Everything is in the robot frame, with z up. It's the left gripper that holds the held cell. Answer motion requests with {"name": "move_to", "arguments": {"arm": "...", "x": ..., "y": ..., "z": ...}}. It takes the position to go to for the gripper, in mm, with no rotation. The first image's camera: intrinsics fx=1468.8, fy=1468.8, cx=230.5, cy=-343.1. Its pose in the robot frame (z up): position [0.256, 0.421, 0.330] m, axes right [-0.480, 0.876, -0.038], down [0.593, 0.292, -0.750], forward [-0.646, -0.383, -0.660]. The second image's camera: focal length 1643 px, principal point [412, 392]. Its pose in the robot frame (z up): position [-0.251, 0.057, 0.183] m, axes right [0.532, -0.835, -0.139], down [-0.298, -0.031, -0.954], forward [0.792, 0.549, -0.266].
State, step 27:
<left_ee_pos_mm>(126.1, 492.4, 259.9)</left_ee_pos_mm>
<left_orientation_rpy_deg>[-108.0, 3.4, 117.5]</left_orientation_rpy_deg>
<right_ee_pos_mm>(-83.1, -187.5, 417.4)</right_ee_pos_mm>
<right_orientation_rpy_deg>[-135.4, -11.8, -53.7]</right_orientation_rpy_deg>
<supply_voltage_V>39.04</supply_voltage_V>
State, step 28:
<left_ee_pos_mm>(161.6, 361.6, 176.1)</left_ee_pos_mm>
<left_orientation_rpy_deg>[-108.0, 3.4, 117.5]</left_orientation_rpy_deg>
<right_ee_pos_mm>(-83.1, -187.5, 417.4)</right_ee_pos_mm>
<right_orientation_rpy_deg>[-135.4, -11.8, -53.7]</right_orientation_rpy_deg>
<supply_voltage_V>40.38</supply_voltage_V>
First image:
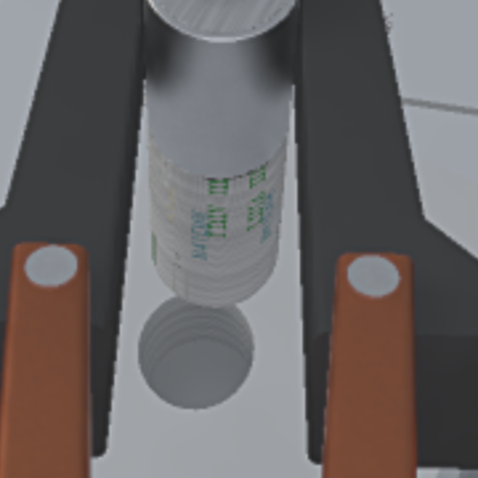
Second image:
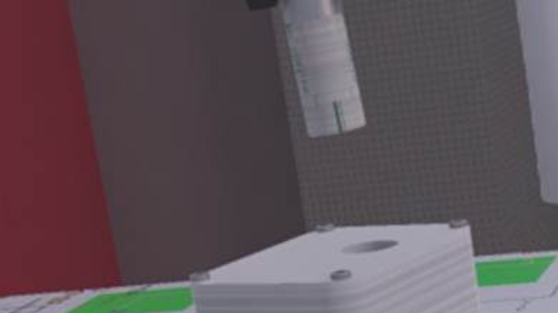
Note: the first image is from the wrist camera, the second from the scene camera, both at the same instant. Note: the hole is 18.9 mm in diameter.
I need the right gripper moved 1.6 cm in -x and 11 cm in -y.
{"name": "move_to", "arguments": {"arm": "right", "x": -99.1, "y": -297.5, "z": 417.4}}
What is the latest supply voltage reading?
40.38 V
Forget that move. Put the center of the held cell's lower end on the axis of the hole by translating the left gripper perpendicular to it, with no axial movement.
{"name": "move_to", "arguments": {"arm": "left", "x": 162.3, "y": 356.6, "z": 176.1}}
